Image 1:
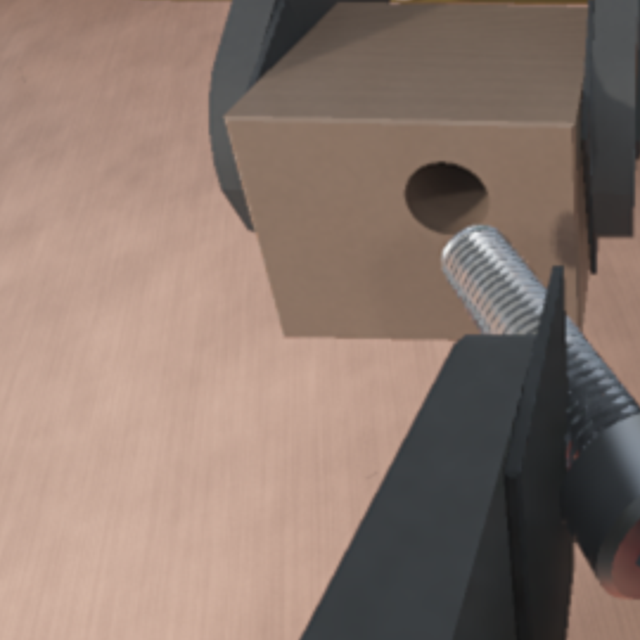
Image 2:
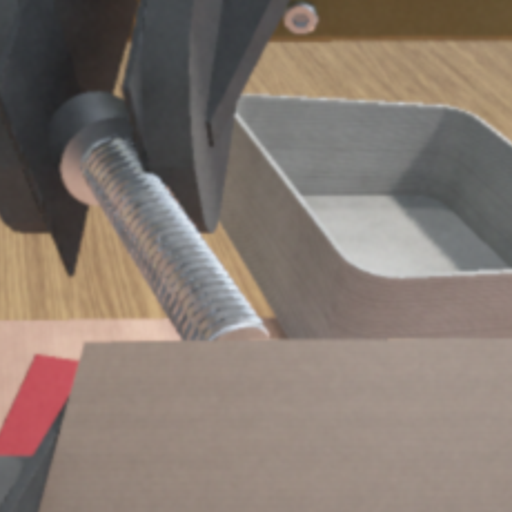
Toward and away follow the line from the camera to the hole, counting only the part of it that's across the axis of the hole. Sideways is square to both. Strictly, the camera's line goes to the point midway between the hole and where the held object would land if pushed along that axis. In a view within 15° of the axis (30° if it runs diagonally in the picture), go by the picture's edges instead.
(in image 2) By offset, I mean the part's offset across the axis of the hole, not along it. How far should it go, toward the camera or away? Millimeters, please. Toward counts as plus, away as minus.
+1.9 mm
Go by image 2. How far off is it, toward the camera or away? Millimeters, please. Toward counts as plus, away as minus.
-1.9 mm
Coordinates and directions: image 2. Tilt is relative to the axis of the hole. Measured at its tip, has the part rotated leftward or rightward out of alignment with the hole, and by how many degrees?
Rightward, 29.5°
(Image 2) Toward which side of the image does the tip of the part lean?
Right
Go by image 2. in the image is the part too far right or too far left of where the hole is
too far left
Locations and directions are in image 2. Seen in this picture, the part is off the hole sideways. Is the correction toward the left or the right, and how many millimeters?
Toward the right, 3.3 mm
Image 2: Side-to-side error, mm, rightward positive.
-3.3 mm
